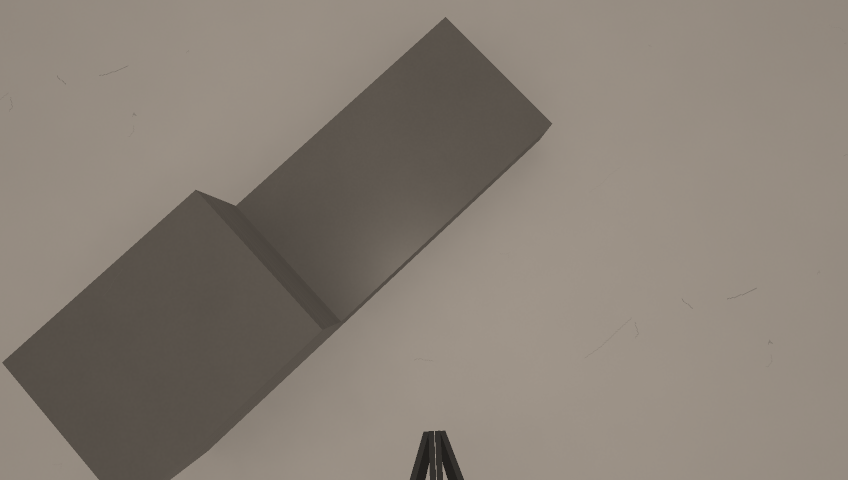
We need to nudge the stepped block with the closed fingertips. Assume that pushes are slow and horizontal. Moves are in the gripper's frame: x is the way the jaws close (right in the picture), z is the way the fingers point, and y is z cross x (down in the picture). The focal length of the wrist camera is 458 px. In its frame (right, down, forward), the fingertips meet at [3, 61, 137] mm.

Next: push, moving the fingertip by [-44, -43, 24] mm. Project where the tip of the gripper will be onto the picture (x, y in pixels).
[285, 284]

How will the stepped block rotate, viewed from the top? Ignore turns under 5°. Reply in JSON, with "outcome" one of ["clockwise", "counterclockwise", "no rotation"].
{"outcome": "no rotation"}
